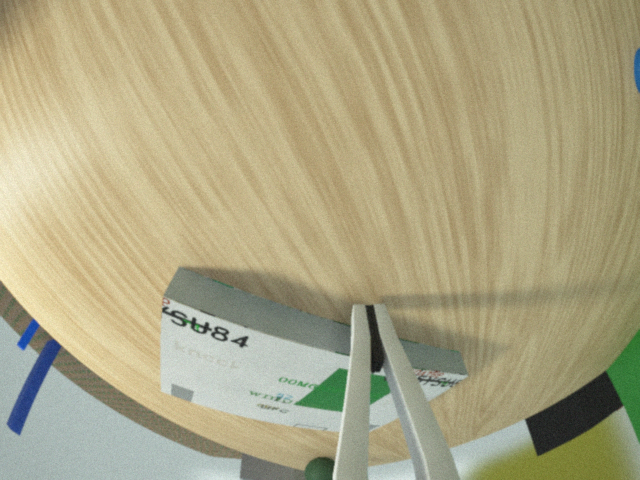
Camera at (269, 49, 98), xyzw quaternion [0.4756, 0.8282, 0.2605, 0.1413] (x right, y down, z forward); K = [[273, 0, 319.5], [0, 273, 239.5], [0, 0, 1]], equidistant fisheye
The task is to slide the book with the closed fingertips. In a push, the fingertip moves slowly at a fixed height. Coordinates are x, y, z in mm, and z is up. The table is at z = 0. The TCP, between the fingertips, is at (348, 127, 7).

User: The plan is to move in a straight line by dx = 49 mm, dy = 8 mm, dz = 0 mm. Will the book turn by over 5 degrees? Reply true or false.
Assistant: false

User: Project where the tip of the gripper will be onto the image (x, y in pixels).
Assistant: (330, 357)

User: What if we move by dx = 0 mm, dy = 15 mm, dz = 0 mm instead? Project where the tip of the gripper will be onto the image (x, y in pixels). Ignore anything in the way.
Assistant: (389, 319)
